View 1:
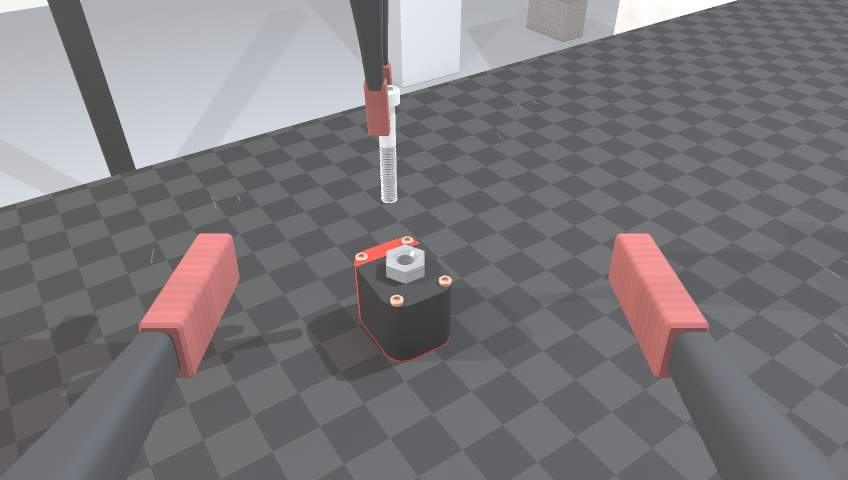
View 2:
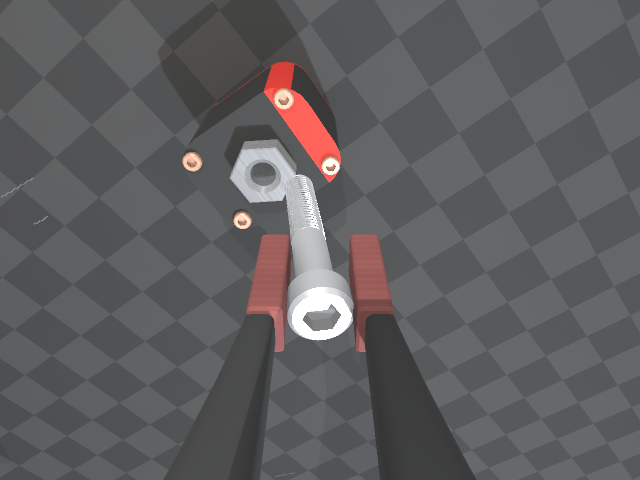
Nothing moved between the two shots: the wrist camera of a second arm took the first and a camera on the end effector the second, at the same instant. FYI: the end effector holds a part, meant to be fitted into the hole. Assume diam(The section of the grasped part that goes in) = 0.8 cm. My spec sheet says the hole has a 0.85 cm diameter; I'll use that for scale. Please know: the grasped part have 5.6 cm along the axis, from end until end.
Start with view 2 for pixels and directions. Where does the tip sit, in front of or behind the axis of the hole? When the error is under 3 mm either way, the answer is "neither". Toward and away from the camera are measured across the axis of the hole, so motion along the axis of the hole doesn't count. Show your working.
View 2: tip at (298, 187), hole at (262, 176)
View 1: tip at (389, 199), hole at (405, 257)
Let g be the gap along the axis, d the offset away from view 2's camera, and s the offset to the right in view 2
s ≈ 11.2 mm
In view 2 it looks 0.7 mm out along the axis: 0.41 g + 0.91 d - 0.07 s = 0.7
In view 1 it looks 28.5 mm out along the axis: 0.78 g - 0.16 d + 0.61 s = 28.5
Solving: g = 25.7 mm, d = -10.0 mm
=> In front
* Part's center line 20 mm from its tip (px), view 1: (388, 162)
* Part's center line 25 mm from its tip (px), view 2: (306, 232)
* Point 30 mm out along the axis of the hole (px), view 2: (253, 220)
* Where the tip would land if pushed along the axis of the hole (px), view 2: (300, 152)
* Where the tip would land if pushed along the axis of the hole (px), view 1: (391, 241)

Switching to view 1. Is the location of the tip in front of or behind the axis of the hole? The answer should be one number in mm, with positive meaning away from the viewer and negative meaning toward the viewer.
13.5

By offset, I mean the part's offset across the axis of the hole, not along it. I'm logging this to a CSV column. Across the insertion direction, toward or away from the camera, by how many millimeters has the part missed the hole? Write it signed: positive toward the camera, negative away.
-13.5
